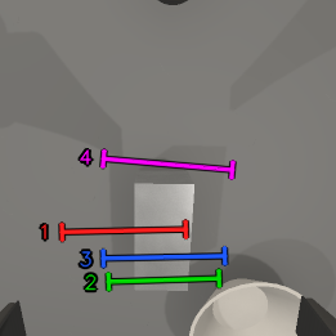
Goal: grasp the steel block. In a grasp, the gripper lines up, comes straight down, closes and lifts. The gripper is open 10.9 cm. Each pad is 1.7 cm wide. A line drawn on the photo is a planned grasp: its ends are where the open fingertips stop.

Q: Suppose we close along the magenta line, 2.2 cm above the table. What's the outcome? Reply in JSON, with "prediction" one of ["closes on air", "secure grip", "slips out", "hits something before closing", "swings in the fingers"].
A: {"prediction": "slips out"}
